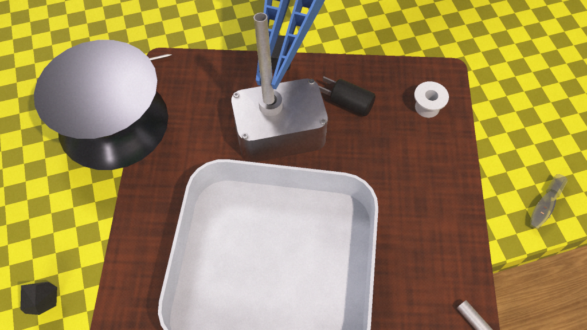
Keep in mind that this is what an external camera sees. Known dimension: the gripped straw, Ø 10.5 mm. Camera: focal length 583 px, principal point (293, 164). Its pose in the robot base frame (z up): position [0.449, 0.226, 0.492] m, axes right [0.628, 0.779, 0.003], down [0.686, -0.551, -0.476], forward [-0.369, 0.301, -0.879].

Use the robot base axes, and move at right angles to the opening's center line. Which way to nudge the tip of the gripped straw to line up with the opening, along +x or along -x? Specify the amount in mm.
-x, 3.0 mm

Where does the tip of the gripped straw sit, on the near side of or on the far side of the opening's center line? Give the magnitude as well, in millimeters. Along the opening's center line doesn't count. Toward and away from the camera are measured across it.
Near side, 4.7 mm

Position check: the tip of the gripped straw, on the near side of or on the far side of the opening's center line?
Near side

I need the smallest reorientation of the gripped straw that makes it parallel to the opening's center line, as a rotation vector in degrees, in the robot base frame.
[3, 7, 0]

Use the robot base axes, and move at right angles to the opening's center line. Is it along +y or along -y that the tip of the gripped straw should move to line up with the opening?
+y

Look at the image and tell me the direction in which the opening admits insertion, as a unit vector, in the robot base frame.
[0.00, 0.00, -1.00]

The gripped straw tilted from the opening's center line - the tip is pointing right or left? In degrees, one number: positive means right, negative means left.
+2

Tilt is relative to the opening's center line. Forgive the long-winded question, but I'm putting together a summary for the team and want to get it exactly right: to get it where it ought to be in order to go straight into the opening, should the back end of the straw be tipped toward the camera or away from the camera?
Toward

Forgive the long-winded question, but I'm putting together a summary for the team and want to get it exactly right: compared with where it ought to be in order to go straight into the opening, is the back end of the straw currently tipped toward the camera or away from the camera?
Away
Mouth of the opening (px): (270, 99)
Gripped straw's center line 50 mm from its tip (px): (264, 59)
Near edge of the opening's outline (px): (270, 105)
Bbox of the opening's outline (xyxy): [263, 93, 277, 105]
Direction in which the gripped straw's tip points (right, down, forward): [0.03, 0.59, 0.81]
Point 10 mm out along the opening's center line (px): (269, 93)
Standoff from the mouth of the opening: 6.0 mm
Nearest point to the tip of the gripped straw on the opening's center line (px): (270, 95)
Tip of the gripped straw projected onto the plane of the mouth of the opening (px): (268, 103)
